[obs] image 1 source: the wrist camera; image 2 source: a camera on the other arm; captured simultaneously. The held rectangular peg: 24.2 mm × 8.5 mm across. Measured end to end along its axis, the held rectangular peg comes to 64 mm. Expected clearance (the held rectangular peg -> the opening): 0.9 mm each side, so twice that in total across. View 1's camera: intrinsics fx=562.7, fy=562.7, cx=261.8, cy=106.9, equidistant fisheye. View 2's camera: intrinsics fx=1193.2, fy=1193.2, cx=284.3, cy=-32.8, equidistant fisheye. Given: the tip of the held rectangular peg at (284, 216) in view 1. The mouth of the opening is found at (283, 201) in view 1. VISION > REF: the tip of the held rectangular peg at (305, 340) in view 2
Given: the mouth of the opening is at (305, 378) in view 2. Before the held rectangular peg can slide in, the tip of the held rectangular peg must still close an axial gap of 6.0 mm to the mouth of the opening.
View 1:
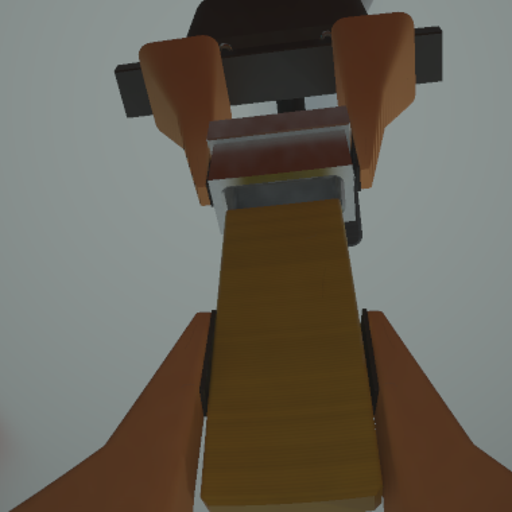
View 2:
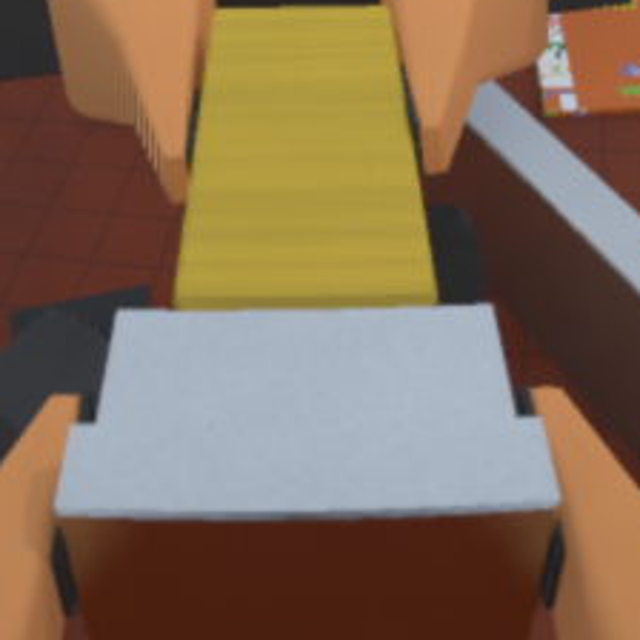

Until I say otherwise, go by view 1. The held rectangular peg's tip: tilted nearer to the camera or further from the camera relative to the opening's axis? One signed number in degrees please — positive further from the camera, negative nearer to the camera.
0
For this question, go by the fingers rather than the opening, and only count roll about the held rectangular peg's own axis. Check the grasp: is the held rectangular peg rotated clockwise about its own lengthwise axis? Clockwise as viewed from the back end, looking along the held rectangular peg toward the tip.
no
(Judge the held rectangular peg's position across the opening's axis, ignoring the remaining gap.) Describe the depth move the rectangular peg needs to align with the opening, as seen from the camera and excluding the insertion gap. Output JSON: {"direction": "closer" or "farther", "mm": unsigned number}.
{"direction": "farther", "mm": 1}
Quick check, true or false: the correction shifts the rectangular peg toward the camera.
False
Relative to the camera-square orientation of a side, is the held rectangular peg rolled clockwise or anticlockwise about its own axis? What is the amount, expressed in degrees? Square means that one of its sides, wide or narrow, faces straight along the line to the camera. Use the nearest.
5° anticlockwise
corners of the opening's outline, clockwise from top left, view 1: (222, 189), (340, 176), (343, 212), (230, 224)
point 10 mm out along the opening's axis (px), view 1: (284, 231)
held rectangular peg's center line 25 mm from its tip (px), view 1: (287, 304)
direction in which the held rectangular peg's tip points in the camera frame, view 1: [0.01, -0.48, 0.88]
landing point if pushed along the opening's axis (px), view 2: (306, 384)
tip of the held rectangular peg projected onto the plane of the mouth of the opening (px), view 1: (283, 199)
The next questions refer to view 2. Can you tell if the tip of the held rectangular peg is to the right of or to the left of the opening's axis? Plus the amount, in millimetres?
0 mm
